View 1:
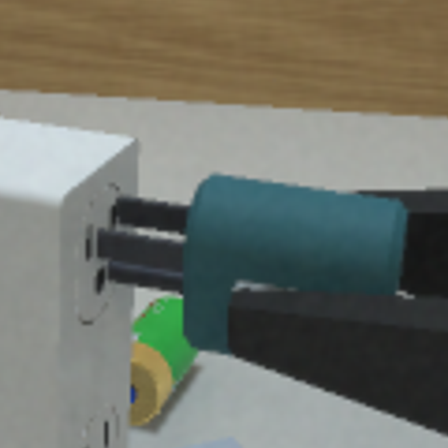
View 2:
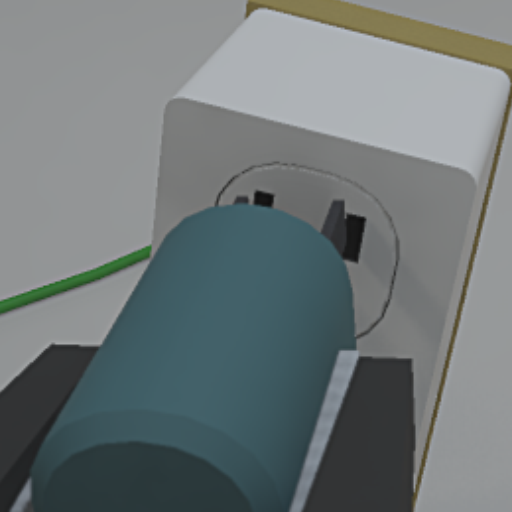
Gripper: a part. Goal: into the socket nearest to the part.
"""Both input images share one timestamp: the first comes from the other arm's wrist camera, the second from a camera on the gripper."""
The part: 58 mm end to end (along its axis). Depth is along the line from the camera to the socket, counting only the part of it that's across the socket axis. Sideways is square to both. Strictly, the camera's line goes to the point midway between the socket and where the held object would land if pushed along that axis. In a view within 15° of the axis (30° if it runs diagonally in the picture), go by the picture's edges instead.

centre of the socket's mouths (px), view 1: [100, 254]
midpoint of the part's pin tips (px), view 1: [108, 246]
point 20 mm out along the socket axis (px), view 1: [192, 271]
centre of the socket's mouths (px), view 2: [302, 258]
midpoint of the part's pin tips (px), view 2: [296, 249]
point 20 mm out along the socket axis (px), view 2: [256, 340]
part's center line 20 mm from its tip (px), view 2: [260, 337]
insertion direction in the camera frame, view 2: [0.08, -0.46, 0.88]
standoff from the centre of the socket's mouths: 2 mm
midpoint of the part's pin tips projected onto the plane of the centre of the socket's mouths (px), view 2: [299, 242]
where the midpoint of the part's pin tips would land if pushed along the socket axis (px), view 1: [99, 245]
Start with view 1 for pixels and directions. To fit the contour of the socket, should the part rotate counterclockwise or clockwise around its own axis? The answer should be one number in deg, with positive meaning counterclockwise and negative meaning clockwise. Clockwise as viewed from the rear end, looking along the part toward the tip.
-12
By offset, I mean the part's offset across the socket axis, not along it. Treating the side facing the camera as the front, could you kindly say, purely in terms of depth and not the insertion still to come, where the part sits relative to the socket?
In front of it
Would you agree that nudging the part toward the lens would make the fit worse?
Yes
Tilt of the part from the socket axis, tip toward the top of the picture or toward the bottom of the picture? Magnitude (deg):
1° down
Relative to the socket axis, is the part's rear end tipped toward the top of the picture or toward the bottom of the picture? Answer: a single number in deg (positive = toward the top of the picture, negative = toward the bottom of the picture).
1
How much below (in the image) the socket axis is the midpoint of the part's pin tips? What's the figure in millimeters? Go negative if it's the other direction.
-2
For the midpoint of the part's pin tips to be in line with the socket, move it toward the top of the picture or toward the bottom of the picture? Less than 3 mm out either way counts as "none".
none
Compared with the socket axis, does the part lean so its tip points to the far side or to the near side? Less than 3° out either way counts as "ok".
near side
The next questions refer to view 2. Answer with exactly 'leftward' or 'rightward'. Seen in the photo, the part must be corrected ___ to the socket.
rightward
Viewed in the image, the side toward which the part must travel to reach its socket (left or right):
Right
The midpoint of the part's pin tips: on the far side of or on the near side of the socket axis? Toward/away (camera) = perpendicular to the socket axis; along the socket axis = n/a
near side
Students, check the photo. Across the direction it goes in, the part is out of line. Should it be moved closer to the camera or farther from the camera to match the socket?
Farther
